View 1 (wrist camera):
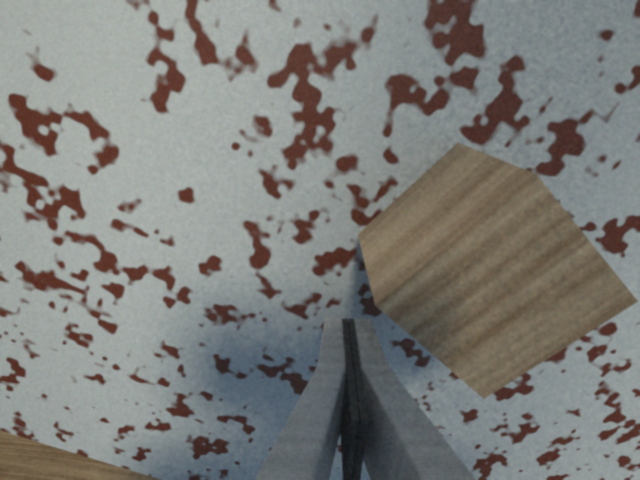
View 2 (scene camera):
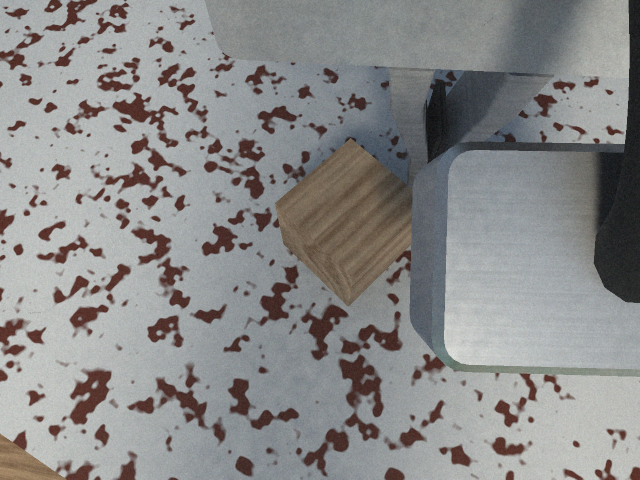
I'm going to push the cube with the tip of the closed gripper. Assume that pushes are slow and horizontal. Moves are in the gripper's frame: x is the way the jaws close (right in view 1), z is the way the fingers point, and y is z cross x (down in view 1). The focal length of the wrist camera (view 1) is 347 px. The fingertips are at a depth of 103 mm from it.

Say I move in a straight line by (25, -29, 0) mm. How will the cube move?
It slides along with almost no turn.

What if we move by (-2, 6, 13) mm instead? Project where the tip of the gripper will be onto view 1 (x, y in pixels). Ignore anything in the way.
(335, 337)

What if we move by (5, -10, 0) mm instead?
(364, 325)
